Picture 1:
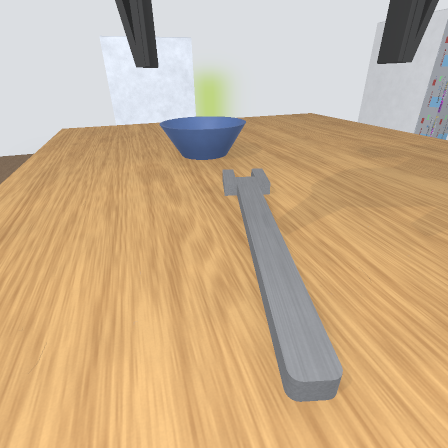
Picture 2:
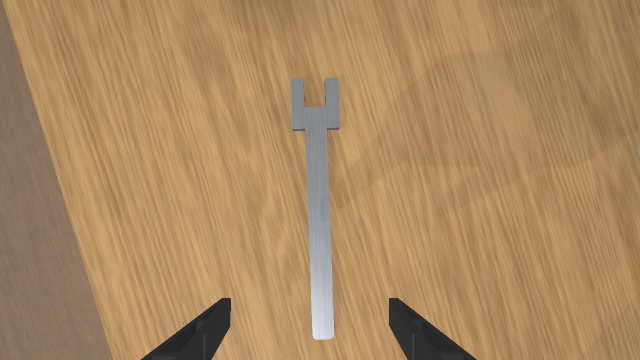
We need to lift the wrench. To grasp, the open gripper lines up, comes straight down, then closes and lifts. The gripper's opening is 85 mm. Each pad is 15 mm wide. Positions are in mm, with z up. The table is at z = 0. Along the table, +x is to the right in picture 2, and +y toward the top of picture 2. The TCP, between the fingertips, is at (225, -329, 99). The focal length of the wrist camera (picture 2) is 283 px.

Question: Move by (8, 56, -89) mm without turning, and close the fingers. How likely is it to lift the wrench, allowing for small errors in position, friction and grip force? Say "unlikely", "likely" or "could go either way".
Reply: could go either way
